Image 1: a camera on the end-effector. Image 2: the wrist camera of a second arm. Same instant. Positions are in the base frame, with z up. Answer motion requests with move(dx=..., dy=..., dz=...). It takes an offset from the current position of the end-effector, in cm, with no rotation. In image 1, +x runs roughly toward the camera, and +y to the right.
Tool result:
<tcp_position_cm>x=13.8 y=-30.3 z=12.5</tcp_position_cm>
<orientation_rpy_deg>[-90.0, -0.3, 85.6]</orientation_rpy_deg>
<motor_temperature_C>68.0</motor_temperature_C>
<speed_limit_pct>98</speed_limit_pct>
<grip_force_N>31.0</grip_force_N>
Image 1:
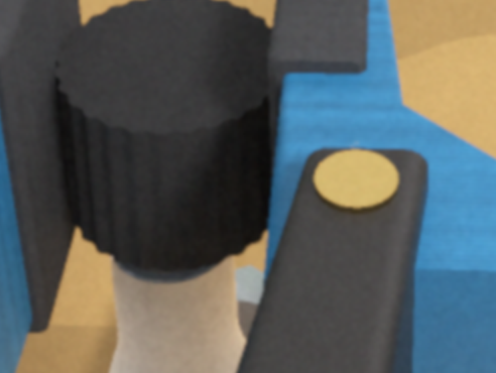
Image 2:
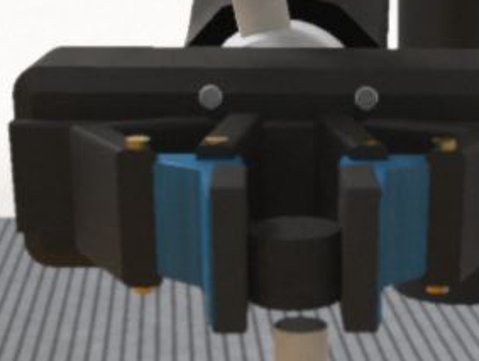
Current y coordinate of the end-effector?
-30.3 cm
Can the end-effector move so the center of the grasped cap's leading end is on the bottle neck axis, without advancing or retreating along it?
move(dx=0.0, dy=-0.1, dz=0.0)
